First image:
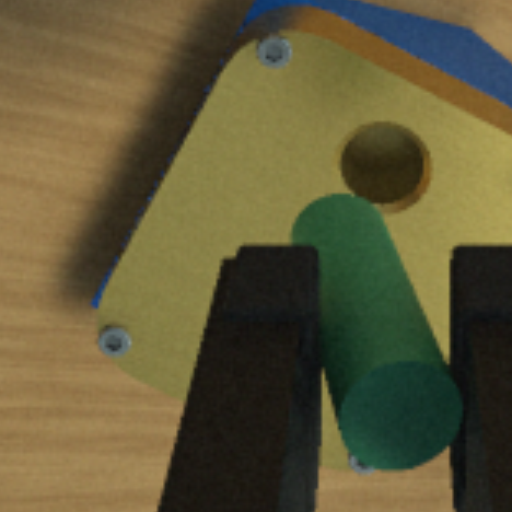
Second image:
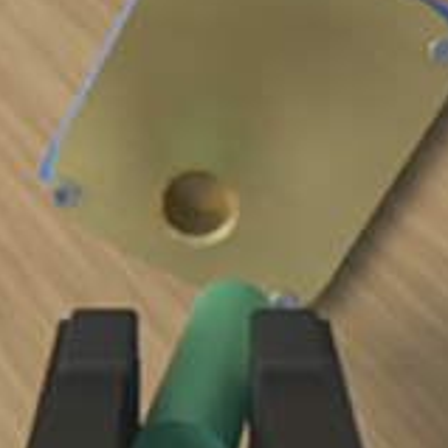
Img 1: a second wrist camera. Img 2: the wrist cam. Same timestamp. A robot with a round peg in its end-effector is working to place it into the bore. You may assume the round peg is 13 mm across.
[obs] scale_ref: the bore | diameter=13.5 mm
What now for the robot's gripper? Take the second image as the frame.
Swing the round peg's tail end 11° right, pivoting on its tip. Shift the round peg 5.5 mm left and 5.3 mm toward the camera. Then slide it straight in.
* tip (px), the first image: (338, 238)
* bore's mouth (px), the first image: (381, 168)
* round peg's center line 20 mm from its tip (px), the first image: (363, 310)
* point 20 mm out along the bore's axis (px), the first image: (381, 221)
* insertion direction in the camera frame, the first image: [0.00, -0.31, 0.95]
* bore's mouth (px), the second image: (196, 206)
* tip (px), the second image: (233, 315)
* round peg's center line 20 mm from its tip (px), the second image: (212, 376)
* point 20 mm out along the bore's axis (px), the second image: (197, 246)
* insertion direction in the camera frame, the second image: [0.00, -0.31, 0.95]
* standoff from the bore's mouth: 36.4 mm
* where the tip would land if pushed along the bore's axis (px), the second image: (226, 231)
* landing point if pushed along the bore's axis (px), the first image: (346, 139)
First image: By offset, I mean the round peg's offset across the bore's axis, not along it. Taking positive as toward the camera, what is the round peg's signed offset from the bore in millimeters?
+4.8 mm
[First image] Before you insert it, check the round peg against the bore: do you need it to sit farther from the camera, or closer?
Farther
